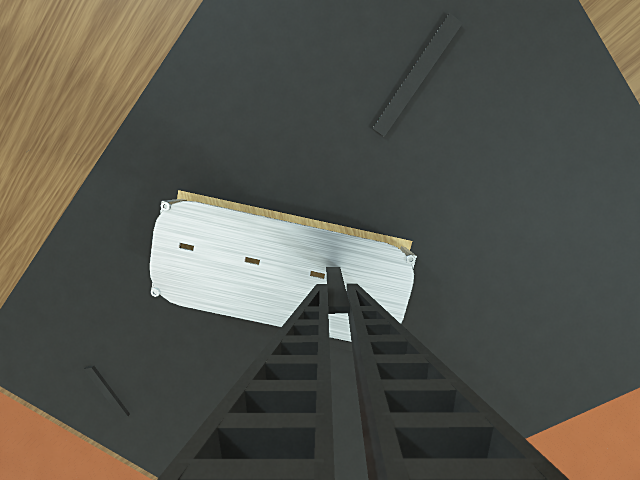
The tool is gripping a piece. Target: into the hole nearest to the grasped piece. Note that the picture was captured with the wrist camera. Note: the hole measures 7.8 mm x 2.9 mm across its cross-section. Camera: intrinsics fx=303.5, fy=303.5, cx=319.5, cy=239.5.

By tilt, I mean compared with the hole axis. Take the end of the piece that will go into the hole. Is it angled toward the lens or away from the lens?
Away from the lens
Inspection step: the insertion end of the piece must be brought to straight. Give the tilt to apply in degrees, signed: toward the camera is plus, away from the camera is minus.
2.2°
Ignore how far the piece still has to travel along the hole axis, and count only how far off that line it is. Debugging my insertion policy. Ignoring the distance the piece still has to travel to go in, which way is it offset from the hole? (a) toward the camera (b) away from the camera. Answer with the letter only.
a
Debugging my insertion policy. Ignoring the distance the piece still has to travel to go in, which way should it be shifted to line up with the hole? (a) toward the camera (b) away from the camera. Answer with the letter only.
b
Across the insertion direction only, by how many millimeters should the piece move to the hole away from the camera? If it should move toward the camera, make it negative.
+3 mm
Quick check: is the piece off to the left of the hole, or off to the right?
It's off to the right.
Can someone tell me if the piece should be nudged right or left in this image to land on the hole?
It should be nudged left.
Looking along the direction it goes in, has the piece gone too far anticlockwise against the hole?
Yes
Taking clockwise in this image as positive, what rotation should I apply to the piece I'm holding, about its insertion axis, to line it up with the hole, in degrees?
+13.1°
